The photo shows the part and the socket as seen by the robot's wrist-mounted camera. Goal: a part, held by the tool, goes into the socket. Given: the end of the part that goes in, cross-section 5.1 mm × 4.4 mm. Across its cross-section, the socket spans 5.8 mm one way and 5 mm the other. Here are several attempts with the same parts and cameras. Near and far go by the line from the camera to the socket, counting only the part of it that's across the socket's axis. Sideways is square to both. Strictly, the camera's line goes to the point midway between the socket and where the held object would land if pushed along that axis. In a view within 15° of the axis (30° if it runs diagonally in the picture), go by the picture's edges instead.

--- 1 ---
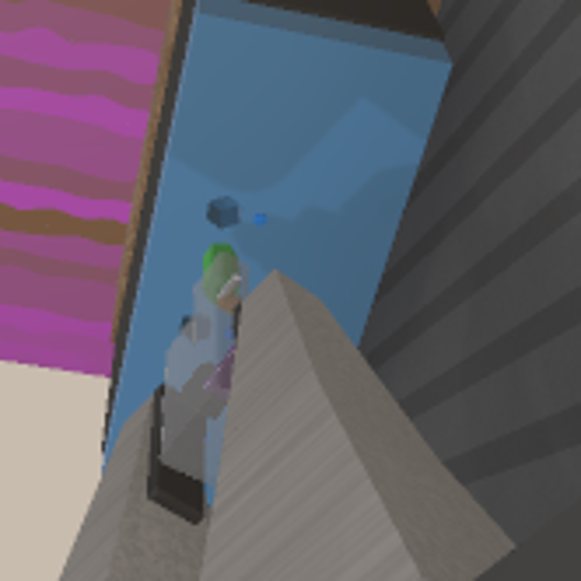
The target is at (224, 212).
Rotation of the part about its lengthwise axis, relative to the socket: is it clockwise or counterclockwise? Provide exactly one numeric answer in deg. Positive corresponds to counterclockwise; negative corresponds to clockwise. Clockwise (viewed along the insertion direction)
-20.1
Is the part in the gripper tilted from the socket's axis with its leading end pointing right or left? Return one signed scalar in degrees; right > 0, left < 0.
0.0
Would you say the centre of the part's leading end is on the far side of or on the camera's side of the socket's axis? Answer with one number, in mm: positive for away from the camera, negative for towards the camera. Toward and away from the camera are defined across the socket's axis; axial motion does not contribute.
2.4
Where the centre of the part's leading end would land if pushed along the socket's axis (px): (220, 227)
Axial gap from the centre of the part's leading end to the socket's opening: 8.3 mm

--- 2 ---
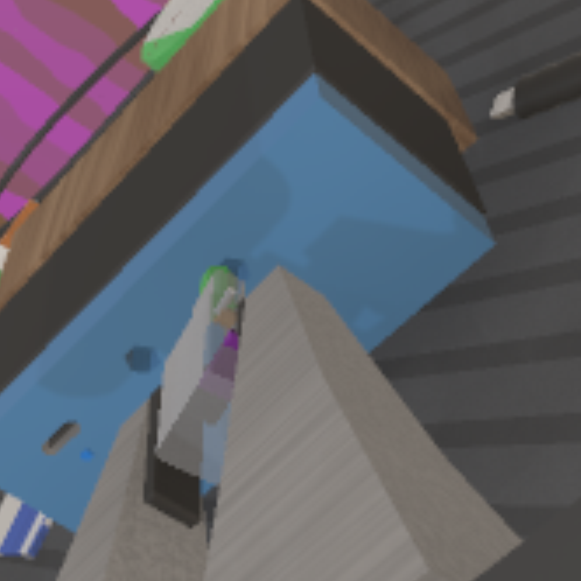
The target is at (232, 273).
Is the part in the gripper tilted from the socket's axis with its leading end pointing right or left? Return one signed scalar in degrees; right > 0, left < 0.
0.3
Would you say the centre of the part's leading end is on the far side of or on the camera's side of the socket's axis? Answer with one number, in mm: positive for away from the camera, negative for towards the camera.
-2.2
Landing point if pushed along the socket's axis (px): (218, 261)
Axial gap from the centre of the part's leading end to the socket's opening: 5.1 mm

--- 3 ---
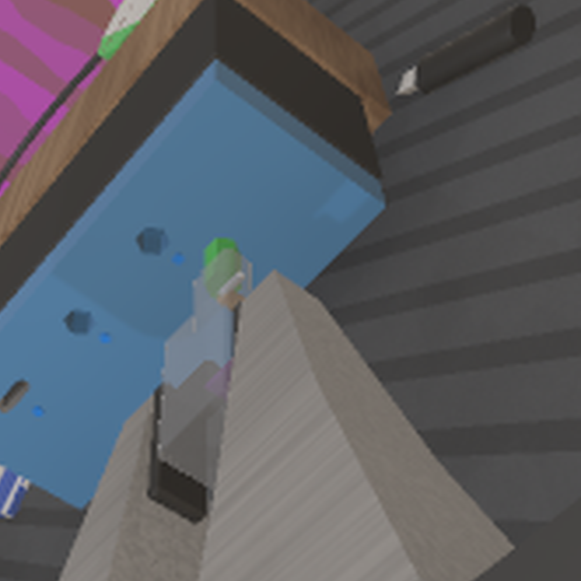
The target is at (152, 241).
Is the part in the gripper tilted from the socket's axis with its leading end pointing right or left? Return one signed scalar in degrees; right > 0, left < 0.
0.3
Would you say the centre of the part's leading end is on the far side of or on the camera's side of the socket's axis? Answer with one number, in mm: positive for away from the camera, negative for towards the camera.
-13.6
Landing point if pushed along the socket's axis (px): (221, 170)
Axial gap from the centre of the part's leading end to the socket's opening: 24.0 mm

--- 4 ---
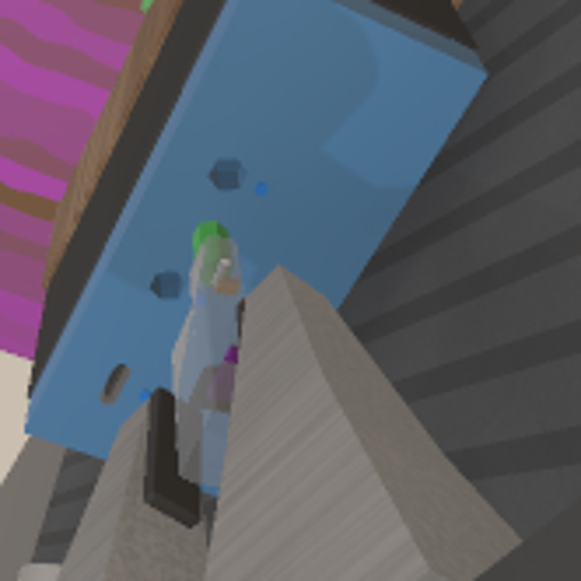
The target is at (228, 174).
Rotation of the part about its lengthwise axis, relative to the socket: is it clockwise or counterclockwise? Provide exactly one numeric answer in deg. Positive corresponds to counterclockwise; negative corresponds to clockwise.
7.1
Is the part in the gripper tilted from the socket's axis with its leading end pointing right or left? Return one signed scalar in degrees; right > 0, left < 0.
-2.5
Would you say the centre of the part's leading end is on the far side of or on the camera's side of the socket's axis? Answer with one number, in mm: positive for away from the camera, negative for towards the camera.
4.7
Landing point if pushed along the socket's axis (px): (209, 204)
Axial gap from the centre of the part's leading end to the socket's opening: 8.0 mm

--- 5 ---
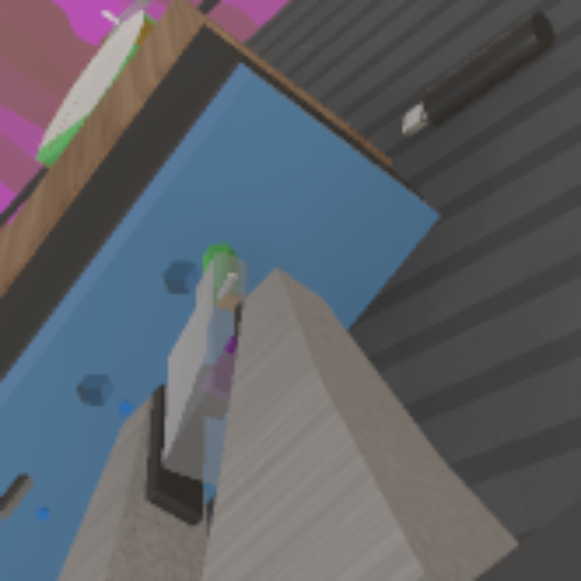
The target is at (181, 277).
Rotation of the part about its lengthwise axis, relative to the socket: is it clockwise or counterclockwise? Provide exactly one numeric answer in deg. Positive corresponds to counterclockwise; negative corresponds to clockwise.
13.1
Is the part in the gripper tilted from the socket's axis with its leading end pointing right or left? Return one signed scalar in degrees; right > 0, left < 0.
12.7
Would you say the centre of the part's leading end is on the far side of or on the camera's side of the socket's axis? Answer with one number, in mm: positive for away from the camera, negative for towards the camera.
-0.9
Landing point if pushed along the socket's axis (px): (219, 254)
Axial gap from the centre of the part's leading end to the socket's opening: 0.8 mm

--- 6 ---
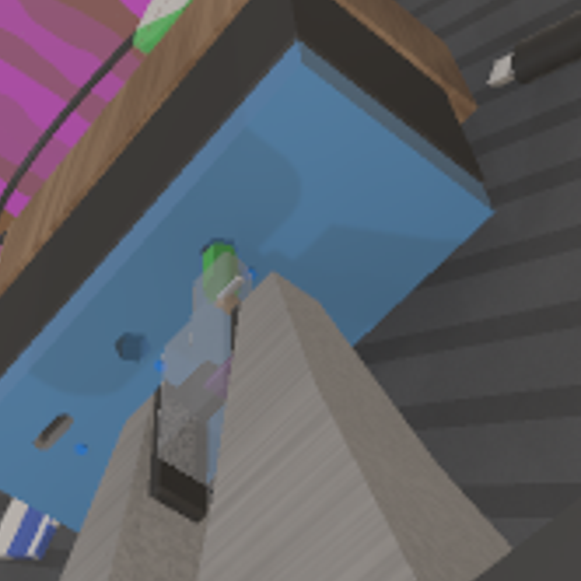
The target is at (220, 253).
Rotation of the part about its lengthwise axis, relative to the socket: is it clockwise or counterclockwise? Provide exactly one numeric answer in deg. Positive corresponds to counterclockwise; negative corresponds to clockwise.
0.0
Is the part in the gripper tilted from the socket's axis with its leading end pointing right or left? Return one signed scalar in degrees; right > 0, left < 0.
0.0
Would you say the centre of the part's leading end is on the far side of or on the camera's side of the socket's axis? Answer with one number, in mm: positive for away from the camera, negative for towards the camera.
0.0
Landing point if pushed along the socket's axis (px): (220, 253)
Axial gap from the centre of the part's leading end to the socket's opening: 0.7 mm
